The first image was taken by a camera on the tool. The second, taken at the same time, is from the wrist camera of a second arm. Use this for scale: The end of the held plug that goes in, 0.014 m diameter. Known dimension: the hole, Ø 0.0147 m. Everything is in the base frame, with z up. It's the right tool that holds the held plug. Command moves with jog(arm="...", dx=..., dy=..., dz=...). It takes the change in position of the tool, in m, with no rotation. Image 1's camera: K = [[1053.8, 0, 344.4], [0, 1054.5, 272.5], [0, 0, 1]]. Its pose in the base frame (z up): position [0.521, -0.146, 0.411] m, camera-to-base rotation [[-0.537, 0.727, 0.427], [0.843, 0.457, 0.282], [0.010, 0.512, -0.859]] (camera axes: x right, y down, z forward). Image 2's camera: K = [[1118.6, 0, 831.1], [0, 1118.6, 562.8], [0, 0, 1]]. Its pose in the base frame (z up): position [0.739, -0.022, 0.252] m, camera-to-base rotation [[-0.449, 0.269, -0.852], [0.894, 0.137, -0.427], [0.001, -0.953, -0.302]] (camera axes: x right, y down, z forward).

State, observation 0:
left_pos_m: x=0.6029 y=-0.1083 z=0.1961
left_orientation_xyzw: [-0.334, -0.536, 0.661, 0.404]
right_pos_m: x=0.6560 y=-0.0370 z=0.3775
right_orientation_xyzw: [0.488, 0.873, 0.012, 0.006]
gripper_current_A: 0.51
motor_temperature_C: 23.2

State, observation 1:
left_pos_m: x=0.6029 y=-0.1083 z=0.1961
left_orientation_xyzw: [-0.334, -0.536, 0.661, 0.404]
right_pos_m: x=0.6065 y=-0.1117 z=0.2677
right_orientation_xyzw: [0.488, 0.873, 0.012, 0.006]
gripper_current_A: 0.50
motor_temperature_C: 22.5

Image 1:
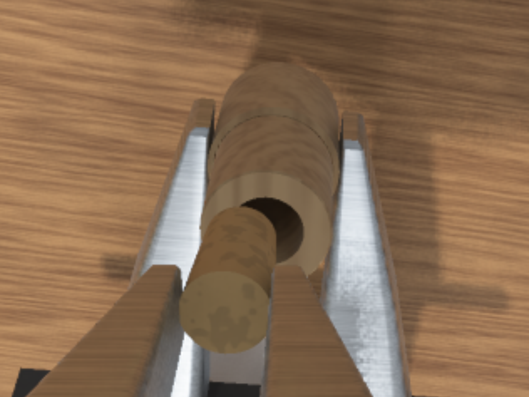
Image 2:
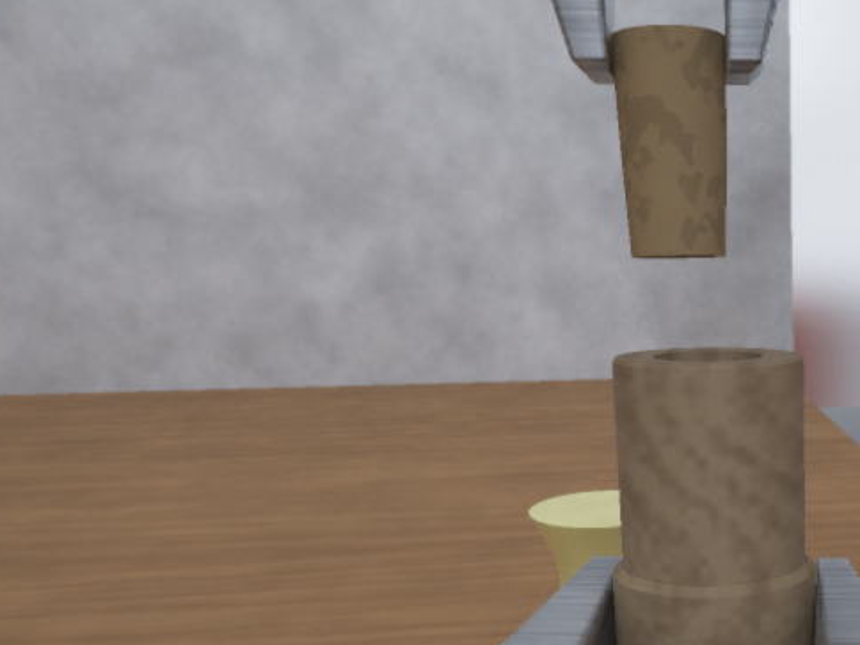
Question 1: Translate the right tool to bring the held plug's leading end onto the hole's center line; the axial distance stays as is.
jog(arm="right", dx=0.0024, dy=0.0057, dz=0.0001)
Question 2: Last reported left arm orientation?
[-0.334, -0.536, 0.661, 0.404]
